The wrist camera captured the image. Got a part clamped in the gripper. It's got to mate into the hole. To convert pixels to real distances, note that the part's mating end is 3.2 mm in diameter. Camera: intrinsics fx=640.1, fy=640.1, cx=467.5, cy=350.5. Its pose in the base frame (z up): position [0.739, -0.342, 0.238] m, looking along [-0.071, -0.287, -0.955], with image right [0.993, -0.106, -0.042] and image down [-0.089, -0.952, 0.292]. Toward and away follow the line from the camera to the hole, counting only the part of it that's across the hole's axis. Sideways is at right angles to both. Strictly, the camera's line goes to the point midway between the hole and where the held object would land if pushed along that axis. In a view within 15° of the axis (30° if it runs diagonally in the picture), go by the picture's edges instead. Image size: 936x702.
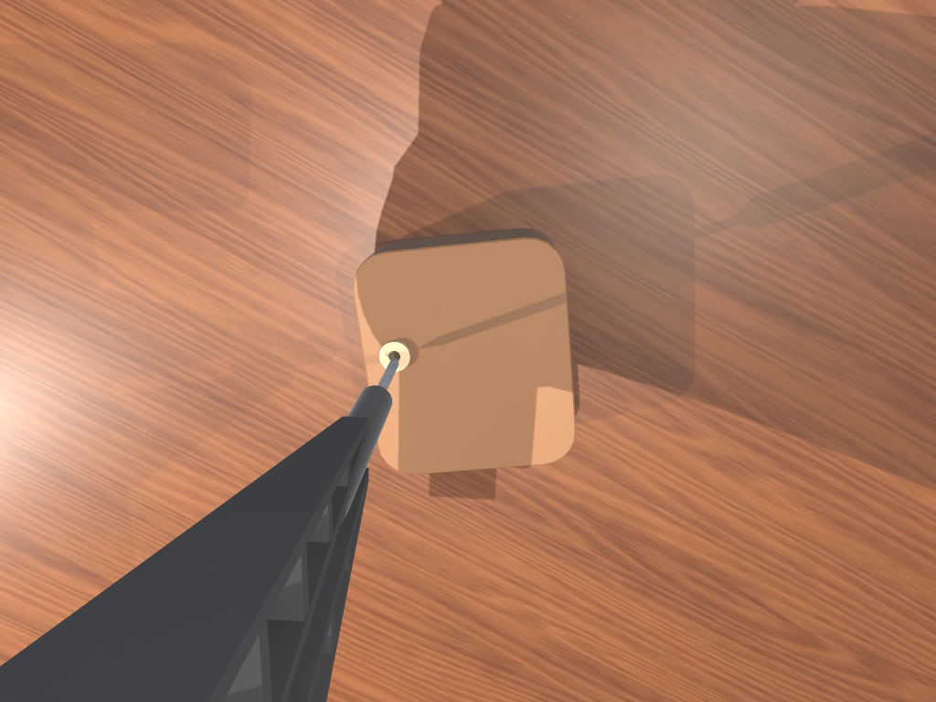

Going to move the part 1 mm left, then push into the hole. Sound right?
Yes. It's already straight, so go ahead.

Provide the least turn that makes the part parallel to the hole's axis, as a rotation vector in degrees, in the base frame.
[0, 0, 0]

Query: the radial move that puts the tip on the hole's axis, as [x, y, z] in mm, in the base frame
[-1.0, 0.1, 0.0]

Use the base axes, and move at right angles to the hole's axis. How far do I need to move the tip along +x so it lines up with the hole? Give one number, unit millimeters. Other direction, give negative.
-1

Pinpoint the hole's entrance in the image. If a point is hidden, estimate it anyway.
(394, 356)

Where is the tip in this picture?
(396, 359)

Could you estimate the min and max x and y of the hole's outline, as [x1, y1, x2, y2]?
[388, 351, 400, 362]

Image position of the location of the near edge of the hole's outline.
(396, 351)

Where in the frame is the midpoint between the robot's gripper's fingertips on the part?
(355, 449)

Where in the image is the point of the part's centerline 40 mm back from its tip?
(374, 402)

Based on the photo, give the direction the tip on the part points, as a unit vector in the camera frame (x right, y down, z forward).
[0.04, -0.29, 0.96]

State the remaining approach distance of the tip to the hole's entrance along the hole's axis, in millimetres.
3 mm

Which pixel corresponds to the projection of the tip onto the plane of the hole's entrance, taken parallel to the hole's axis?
(397, 356)

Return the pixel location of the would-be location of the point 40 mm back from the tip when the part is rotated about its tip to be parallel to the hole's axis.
(374, 402)
